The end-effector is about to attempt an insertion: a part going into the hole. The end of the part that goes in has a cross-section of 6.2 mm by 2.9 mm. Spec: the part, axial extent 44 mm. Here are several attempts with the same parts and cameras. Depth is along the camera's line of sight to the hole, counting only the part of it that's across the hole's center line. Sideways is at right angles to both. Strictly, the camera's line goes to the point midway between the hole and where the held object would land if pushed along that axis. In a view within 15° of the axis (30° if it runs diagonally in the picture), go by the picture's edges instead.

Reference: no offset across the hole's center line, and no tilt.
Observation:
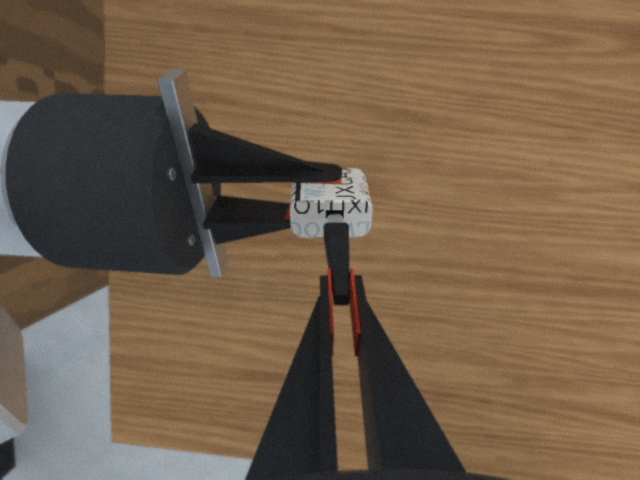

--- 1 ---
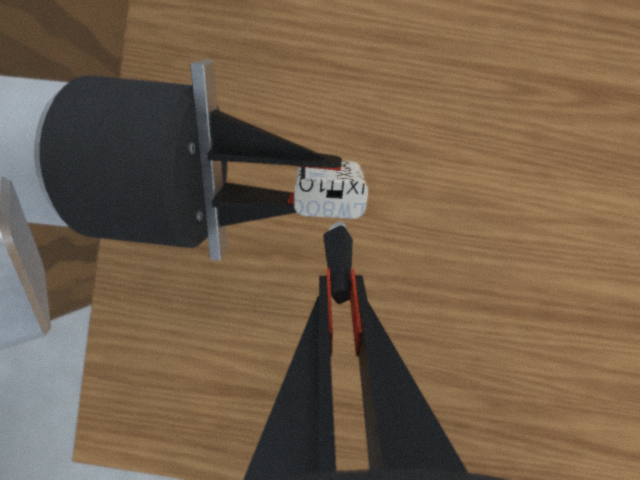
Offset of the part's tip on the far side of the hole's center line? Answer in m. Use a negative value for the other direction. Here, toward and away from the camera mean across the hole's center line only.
0.0034

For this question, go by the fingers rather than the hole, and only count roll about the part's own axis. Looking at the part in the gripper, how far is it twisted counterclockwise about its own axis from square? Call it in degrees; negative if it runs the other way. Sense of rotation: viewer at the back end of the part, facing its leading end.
31

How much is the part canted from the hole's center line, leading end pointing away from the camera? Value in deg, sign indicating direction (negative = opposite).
0

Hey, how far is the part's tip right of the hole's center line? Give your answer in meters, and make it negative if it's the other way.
-0.0006

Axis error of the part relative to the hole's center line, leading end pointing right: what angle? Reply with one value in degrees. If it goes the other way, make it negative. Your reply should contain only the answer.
2
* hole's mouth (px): (334, 194)
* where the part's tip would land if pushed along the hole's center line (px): (334, 201)

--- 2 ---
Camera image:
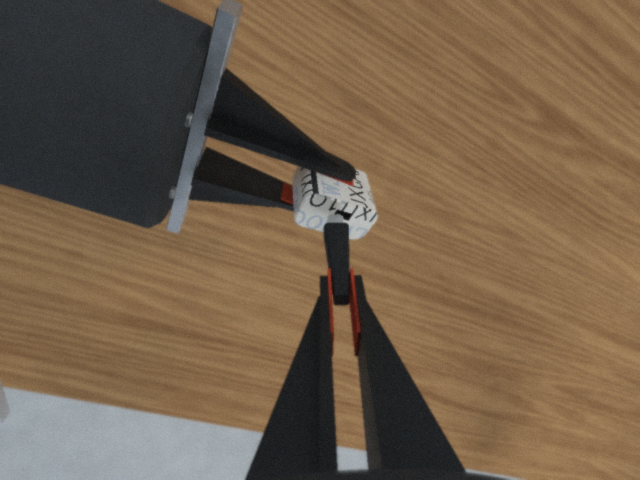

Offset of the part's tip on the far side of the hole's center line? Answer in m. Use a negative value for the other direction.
-0.0020

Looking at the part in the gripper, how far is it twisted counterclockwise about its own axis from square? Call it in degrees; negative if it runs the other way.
0

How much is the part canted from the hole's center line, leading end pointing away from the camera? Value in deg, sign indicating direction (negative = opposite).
9

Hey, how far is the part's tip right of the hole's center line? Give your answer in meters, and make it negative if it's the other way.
-0.0033

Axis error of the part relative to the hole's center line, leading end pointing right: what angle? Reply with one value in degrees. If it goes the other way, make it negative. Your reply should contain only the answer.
3
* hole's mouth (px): (342, 215)
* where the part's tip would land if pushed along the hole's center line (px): (334, 213)

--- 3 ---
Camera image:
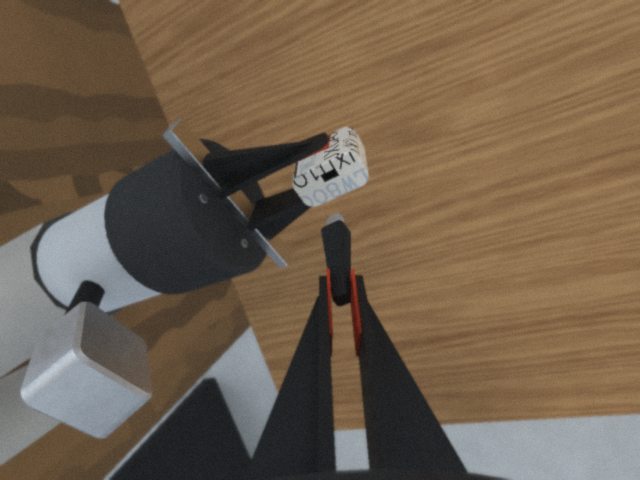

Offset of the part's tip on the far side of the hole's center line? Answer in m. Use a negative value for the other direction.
0.0039

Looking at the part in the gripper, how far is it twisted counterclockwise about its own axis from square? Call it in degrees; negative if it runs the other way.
31

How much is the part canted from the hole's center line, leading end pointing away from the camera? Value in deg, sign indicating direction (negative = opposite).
1

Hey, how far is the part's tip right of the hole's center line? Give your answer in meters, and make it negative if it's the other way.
0.0019

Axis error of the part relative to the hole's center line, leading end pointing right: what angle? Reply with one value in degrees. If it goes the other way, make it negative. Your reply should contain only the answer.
-2
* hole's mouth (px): (329, 175)
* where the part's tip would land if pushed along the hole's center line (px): (334, 182)

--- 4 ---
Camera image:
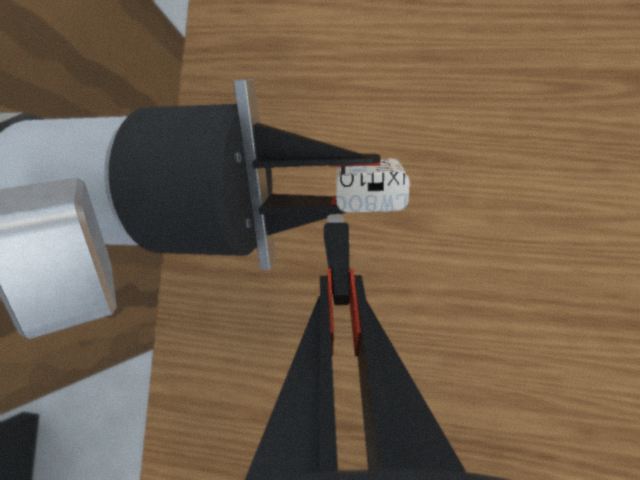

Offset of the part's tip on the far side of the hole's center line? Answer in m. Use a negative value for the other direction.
0.0017

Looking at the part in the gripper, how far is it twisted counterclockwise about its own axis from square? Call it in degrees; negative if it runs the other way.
0

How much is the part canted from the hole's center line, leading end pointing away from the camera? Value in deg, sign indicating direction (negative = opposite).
-14

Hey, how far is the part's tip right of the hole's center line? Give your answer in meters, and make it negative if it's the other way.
-0.0186

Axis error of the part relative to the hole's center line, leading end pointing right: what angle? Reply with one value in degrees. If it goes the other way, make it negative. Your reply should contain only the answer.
-2
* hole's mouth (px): (375, 186)
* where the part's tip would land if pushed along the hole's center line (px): (335, 195)

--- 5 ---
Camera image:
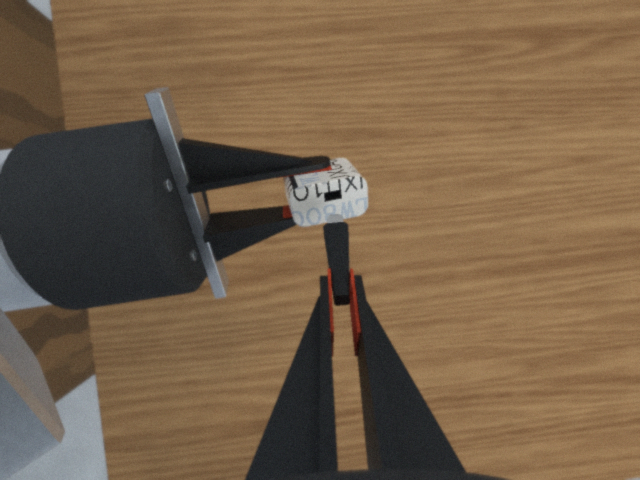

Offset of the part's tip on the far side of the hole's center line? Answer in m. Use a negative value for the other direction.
0.0033

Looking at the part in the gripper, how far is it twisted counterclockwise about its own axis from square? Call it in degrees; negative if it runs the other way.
5

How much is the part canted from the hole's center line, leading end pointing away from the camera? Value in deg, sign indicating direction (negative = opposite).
-4

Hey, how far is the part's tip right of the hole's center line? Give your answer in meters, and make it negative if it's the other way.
-0.0034

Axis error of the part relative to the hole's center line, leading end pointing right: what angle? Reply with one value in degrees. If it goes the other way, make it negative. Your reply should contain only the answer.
14
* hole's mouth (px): (332, 195)
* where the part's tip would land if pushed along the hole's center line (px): (329, 205)

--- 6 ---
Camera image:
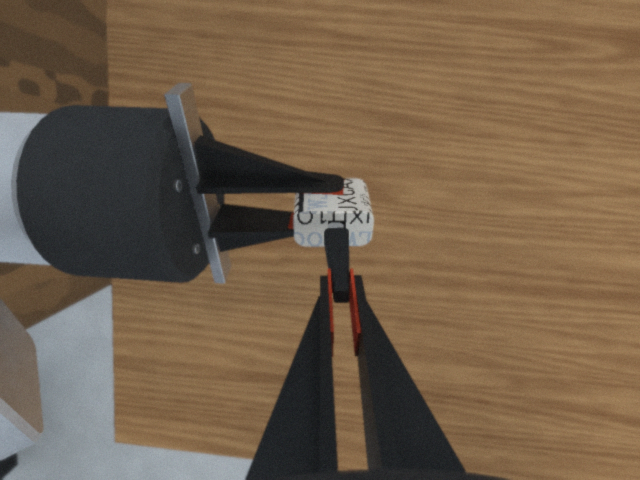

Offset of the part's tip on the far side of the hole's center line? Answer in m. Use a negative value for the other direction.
-0.0013

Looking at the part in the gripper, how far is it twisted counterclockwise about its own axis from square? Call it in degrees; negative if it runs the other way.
0

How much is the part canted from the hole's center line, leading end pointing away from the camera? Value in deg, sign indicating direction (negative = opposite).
7

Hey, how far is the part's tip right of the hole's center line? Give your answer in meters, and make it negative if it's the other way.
-0.0007
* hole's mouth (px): (336, 224)
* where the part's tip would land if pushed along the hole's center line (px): (335, 222)
